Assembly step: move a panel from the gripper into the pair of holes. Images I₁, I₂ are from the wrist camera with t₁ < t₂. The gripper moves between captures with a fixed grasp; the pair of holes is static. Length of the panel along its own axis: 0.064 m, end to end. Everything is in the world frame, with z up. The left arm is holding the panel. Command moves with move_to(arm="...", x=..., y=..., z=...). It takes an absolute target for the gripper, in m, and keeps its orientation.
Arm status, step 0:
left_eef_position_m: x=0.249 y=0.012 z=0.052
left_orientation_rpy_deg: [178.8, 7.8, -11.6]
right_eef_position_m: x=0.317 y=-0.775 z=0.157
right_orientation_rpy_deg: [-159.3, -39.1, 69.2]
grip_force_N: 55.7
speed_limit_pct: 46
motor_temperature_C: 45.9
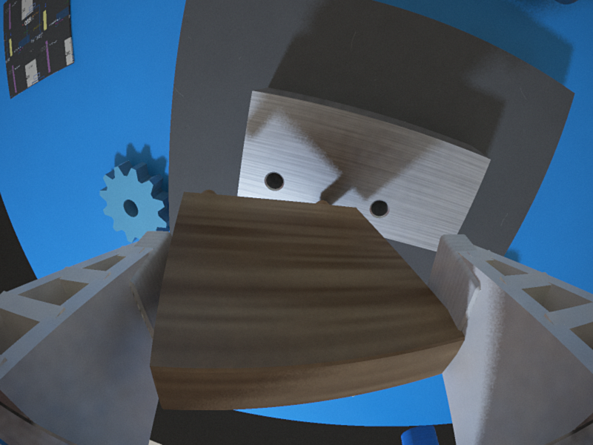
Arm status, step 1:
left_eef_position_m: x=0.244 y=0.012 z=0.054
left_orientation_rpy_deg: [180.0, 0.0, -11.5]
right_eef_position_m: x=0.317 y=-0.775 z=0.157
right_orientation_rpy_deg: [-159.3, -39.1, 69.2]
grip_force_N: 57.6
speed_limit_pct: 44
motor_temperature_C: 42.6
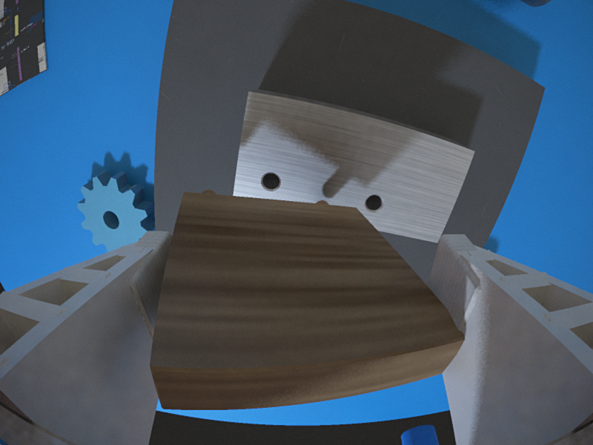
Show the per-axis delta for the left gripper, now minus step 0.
x=-0.005 y=0.000 z=0.002
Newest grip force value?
57.6 N
